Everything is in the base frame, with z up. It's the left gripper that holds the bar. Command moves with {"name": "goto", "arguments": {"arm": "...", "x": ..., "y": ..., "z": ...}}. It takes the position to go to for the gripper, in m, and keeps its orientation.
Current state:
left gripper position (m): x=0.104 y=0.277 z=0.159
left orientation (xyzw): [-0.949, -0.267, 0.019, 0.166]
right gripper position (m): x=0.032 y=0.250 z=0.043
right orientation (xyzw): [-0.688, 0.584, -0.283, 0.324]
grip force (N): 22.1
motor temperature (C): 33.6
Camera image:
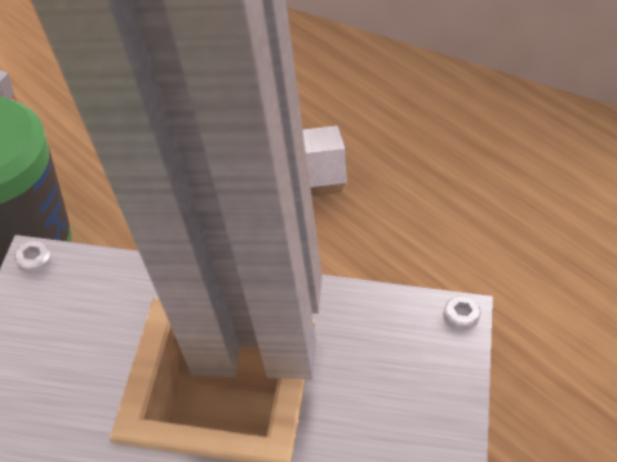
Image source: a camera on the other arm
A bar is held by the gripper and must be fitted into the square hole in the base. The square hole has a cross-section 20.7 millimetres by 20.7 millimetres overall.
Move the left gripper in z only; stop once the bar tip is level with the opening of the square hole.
{"name": "goto", "arguments": {"arm": "left", "x": 0.104, "y": 0.277, "z": 0.153}}
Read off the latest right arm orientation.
[-0.688, 0.584, -0.283, 0.324]
